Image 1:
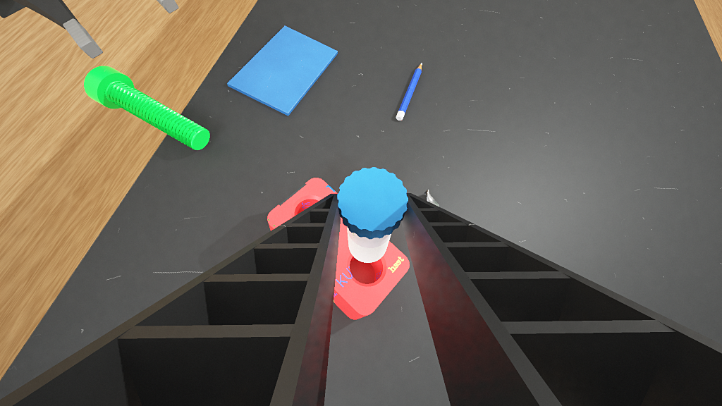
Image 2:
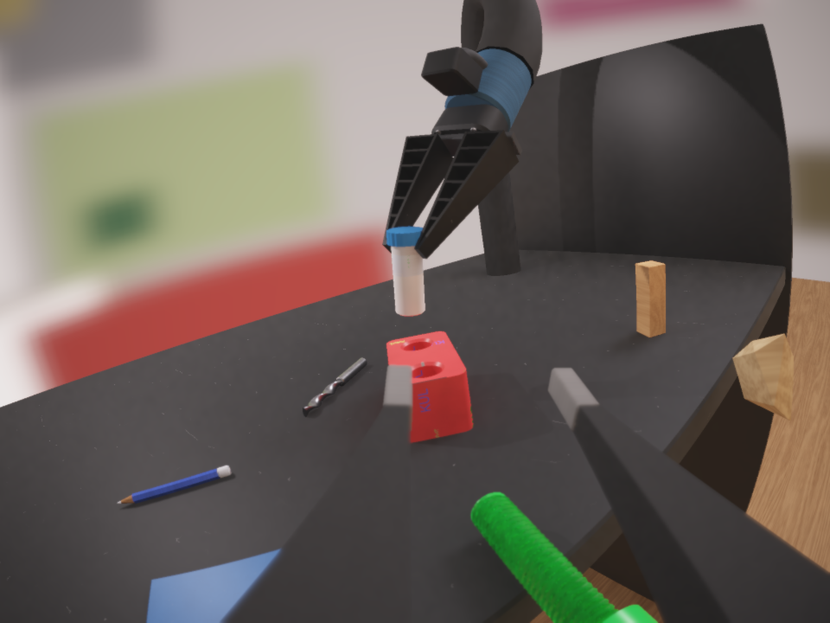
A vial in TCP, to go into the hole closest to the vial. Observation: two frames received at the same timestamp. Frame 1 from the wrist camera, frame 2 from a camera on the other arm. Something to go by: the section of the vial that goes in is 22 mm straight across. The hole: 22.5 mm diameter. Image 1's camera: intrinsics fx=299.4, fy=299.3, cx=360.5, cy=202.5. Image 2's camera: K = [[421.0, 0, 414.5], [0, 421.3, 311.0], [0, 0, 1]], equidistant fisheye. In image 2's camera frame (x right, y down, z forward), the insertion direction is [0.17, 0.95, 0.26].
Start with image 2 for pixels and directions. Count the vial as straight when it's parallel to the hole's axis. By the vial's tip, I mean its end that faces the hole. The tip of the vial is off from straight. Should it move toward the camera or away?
toward
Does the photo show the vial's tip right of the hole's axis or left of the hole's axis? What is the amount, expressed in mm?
0.5 mm left
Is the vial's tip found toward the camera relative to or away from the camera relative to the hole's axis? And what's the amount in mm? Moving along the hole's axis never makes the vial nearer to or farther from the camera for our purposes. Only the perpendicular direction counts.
7.7 mm toward
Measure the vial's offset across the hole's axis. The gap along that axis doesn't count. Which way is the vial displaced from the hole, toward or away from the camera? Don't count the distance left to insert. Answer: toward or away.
toward
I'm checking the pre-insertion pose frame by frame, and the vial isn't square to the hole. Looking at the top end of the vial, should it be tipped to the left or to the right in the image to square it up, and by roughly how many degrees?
To the left, about 6°
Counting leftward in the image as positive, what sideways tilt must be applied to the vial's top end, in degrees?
6°
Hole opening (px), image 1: [367, 266]
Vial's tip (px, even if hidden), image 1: [367, 244]
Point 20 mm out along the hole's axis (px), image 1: [373, 258]
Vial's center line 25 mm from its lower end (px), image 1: [369, 229]
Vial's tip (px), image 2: [410, 311]
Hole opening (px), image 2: [417, 344]
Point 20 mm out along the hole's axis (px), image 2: [412, 320]
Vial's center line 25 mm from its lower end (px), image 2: [408, 279]
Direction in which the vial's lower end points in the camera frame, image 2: [0.05, 0.93, 0.36]
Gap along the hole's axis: 29.5 mm
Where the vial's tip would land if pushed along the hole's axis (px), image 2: [416, 347]
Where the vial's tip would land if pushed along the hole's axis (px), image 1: [359, 257]
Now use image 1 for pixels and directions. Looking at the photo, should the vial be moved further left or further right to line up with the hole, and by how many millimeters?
Further right, 5.1 mm
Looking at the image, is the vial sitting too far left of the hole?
Yes
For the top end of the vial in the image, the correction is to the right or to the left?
right
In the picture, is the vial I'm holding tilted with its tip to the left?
No
